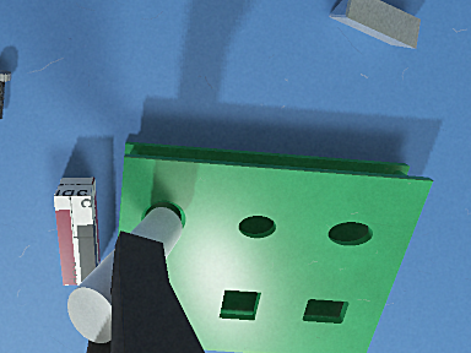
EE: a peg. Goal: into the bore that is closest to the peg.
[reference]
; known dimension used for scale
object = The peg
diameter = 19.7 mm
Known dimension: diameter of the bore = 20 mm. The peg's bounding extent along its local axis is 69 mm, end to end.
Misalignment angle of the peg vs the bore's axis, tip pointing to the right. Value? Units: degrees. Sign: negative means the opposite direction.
+24

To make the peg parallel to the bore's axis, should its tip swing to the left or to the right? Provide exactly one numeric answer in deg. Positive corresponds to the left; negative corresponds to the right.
+24

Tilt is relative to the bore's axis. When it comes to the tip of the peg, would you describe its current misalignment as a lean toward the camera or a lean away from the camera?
Away

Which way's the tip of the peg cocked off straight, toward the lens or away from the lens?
Away

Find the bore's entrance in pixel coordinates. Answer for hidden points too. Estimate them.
[163, 220]

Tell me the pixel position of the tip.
[164, 225]

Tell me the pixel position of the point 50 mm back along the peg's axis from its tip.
[118, 281]

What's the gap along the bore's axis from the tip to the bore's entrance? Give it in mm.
6 mm

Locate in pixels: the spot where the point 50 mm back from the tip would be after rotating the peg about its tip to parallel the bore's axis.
[173, 307]

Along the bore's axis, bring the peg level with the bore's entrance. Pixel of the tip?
[163, 218]

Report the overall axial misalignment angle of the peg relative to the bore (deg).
26°
